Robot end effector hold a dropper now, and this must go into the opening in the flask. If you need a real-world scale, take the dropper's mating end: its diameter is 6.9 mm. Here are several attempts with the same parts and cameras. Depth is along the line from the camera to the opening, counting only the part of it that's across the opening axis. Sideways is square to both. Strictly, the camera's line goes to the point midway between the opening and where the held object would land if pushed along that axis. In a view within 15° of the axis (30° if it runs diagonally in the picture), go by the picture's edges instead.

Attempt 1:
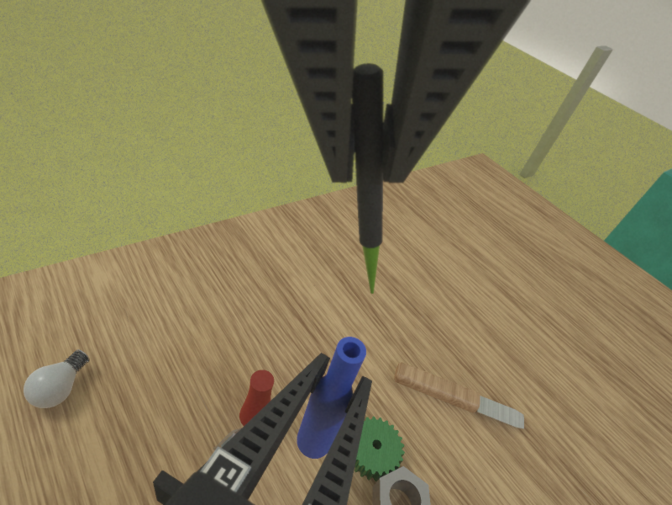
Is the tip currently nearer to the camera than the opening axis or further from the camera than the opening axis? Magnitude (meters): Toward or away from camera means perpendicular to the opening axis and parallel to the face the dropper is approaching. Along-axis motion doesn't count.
0.001 m further
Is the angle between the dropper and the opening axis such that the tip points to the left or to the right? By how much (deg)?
14.0° right
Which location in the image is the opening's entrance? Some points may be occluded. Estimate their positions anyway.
[351, 349]
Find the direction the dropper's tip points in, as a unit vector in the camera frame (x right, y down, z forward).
[0.08, 0.68, 0.73]
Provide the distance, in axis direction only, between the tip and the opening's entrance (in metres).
0.044

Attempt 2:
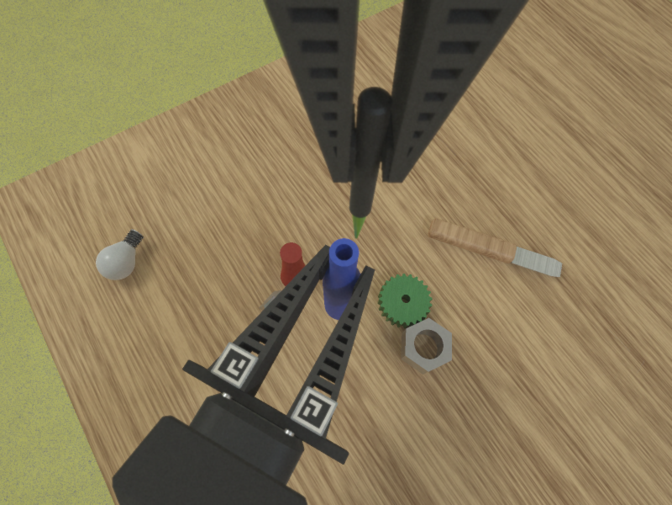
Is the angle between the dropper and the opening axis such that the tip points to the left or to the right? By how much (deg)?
0.0°
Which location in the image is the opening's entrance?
[344, 252]
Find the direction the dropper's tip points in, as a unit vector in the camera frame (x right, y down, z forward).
[-0.01, 0.33, 0.94]
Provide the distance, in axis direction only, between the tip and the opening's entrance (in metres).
0.021

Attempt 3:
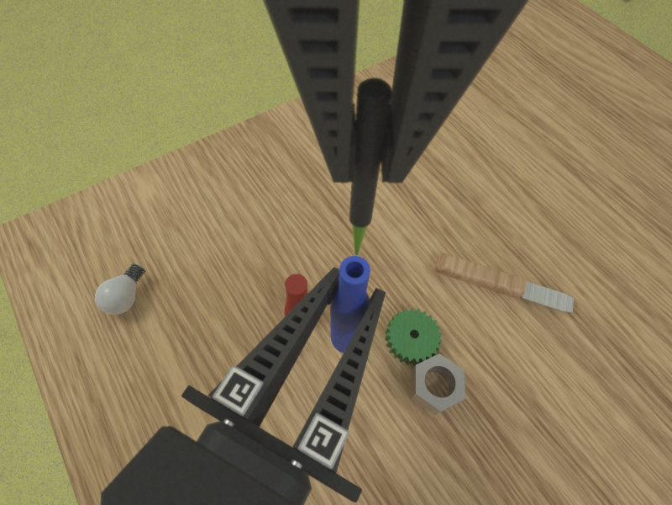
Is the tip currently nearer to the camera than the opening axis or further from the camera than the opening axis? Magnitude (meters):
0.000 m
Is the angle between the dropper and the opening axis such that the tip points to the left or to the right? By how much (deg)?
0.0°
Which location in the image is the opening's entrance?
[354, 269]
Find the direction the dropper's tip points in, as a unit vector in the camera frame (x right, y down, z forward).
[-0.01, 0.44, 0.90]
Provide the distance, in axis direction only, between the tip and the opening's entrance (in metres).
0.017
